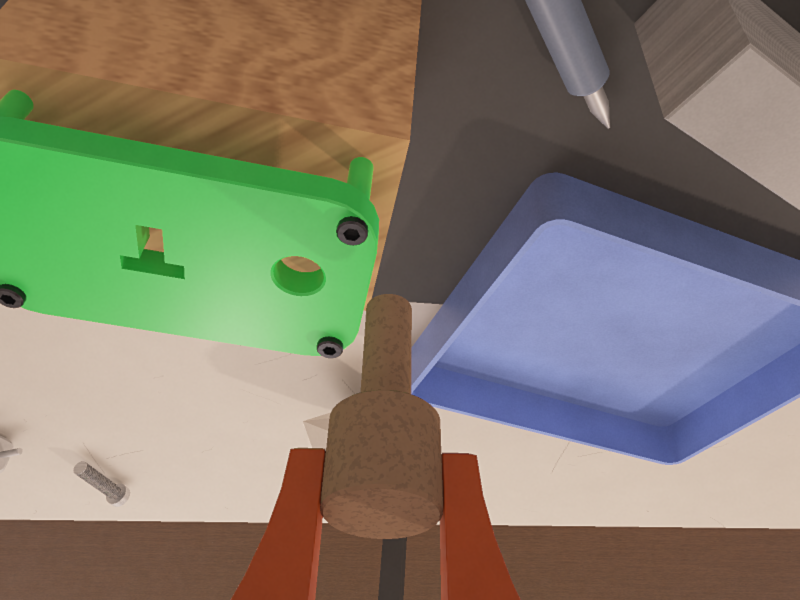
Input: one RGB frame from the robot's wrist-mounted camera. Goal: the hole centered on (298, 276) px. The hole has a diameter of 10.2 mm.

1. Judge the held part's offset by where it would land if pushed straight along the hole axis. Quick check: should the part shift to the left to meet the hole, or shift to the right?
It should shift to the left.
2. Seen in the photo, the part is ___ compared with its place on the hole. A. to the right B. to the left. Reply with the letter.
A
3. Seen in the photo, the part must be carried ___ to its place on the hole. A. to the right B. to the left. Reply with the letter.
B
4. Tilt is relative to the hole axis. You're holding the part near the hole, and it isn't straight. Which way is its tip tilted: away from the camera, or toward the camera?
toward
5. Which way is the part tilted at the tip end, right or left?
Left
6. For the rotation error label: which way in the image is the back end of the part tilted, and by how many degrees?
Right, 2°
